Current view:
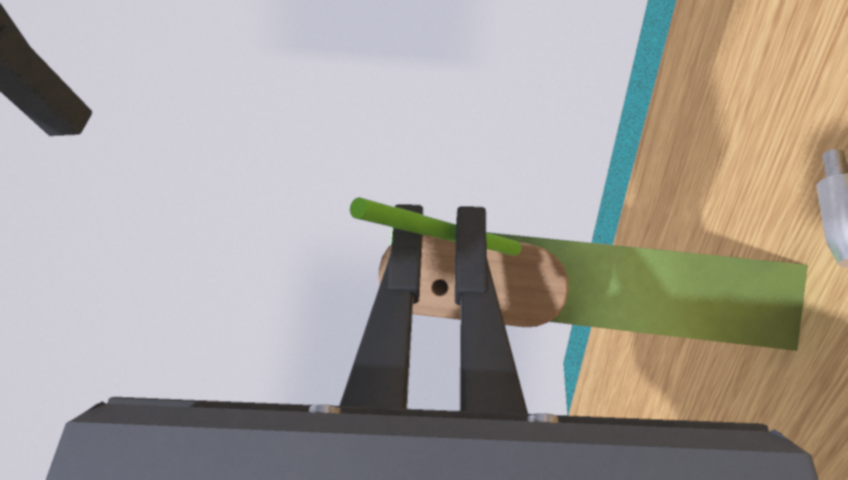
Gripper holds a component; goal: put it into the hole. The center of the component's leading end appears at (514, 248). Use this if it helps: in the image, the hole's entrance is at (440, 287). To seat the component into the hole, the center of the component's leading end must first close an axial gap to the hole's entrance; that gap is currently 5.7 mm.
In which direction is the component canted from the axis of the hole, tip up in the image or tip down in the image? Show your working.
Tip at (514, 248)
50 mm back along its center line: (410, 221)
If it were straight, that would be at (528, 257)
The difference has a component of 35.0 px up in the image
At about 4.89 px/mm, that's 35.0 / 4.89 = 7.2 mm
Its back end leans asin(7.2 / 50) = 8° that way, so its tip points down in the image
=> down
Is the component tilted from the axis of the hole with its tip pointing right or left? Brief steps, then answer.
Tip at (514, 248)
50 mm back along its center line: (410, 221)
If it were straight, that would be at (528, 257)
The difference has a component of 118.1 px left
At about 4.9 px/mm, that's 118.1 / 4.9 = 24.1 mm
Its back end leans asin(24.1 / 50) = 29° that way, so its tip points right
=> right
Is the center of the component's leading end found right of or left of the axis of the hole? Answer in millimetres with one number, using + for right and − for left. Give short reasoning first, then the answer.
Tip at (514, 248), hole at (440, 287)
Gap along the axis ≈ 5.7 mm
Pushed straight in, it lands at (513, 247)
Its miss has a component of 73.6 px right
Scale that way ≈ 3.4 px/mm
Offset = 73.6 / 3.4 = 21.6 mm
=> 21.6
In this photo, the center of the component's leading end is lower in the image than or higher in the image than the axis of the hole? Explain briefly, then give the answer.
Tip at (514, 248), hole at (440, 287)
Gap along the axis ≈ 5.7 mm
Pushed straight in, it lands at (513, 247)
Its miss has a component of 40.6 px up in the image
Scale that way ≈ 3.38 px/mm
Offset = 40.6 / 3.38 = 12.0 mm
=> higher
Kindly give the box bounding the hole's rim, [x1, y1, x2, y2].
[431, 279, 448, 296]
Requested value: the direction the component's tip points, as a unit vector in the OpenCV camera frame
[0.57, 0.13, 0.81]
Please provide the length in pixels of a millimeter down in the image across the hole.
3.4
